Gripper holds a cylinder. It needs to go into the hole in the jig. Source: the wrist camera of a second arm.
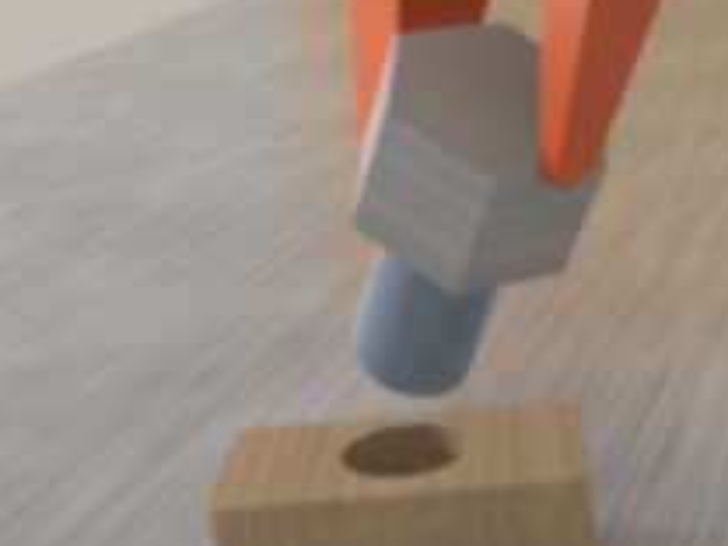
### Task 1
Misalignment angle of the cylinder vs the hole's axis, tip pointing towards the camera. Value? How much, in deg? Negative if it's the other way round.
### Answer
-30

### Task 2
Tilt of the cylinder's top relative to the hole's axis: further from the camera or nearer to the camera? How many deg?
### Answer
nearer, 30 degrees

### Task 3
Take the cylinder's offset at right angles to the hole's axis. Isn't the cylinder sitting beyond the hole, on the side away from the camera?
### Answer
No

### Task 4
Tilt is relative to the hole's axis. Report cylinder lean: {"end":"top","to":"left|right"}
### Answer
{"end":"top","to":"right"}

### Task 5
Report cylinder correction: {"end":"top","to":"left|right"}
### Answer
{"end":"top","to":"left"}

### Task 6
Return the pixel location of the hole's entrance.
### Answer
(404, 449)

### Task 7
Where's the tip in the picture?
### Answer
(412, 348)

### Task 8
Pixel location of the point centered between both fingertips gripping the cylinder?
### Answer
(470, 232)

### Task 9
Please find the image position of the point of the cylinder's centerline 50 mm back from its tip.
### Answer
(485, 134)

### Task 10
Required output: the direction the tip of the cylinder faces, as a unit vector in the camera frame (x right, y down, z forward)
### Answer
[-0.20, 0.75, 0.63]

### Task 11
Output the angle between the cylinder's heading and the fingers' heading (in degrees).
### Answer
63 degrees

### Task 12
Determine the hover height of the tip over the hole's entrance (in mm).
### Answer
19.2 mm

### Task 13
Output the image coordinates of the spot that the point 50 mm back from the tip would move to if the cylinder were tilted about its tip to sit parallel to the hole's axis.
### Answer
(376, 63)

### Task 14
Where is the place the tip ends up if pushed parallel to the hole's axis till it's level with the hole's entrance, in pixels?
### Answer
(425, 453)
